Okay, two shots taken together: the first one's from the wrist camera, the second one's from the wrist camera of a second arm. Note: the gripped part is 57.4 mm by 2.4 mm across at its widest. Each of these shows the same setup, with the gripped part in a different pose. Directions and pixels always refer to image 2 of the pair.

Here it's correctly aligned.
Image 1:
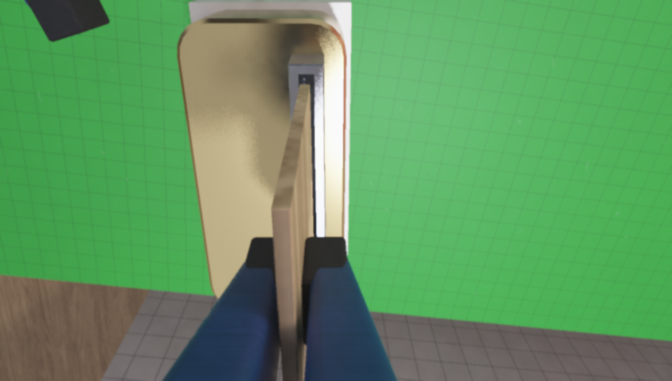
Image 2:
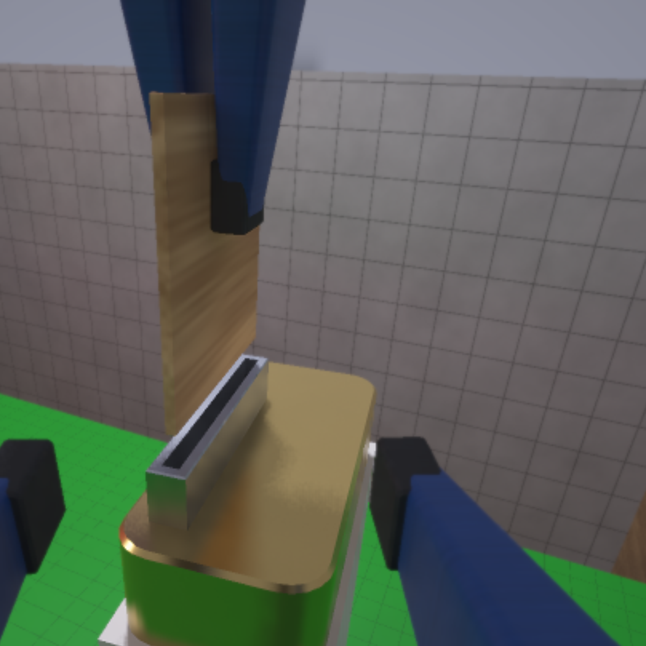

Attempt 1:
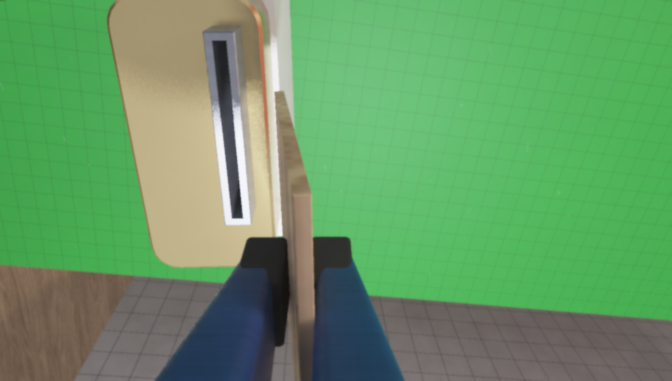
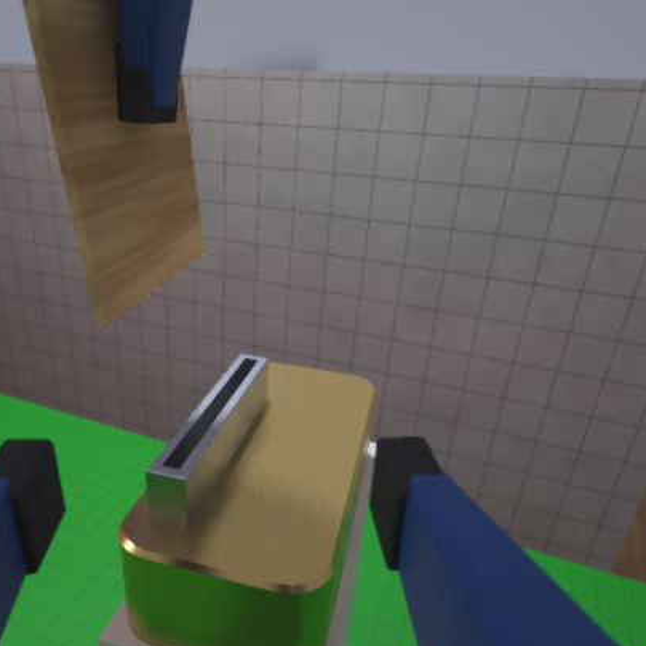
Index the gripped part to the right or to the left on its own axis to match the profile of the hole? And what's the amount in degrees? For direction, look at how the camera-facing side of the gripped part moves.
0.0°

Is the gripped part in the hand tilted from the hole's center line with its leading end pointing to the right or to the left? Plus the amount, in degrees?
right, 6.8°

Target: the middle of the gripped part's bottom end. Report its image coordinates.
(159, 283)

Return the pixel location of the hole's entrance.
(218, 403)

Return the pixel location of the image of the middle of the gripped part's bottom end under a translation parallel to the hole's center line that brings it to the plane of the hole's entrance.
(164, 380)
